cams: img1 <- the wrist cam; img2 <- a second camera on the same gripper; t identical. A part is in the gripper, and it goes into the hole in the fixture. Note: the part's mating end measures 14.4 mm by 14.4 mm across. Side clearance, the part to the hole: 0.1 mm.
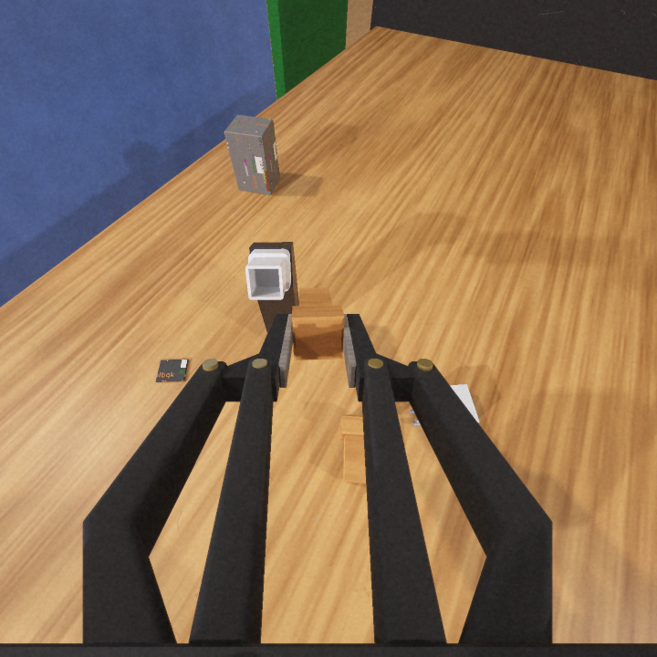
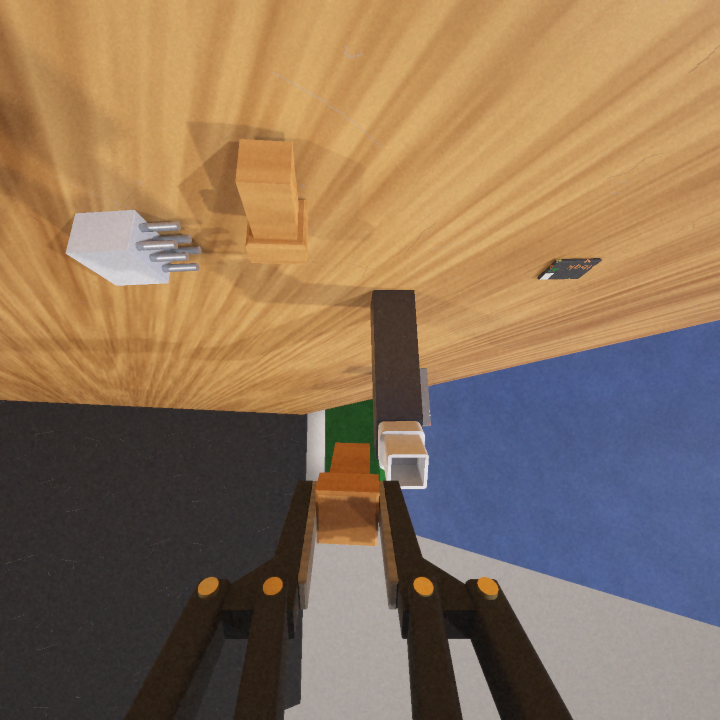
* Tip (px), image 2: (352, 458)
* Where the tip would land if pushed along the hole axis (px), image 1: (313, 299)
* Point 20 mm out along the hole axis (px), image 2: (416, 504)
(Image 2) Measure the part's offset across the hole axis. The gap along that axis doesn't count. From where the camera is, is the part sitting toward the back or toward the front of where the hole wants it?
front
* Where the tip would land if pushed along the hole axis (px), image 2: (352, 455)
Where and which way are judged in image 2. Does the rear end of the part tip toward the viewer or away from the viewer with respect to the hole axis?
Toward
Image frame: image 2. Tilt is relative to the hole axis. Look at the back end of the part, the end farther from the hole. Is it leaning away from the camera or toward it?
Toward it
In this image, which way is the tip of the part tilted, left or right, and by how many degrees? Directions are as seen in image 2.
Right, 3.0 degrees
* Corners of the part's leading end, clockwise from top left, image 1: (299, 288), (328, 287), (328, 313), (299, 314)
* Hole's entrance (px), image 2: (407, 472)
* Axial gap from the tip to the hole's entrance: 2 mm
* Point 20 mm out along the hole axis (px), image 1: (257, 298)
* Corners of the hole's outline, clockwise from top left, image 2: (391, 457), (425, 457), (423, 486), (390, 486)
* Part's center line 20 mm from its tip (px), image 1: (316, 320)
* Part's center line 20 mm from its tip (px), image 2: (349, 487)
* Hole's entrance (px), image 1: (264, 283)
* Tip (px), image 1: (313, 301)
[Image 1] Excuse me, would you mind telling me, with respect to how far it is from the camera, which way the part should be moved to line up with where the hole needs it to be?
Nearer the camera
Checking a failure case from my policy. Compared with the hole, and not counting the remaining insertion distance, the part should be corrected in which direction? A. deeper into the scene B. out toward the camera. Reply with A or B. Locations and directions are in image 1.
B
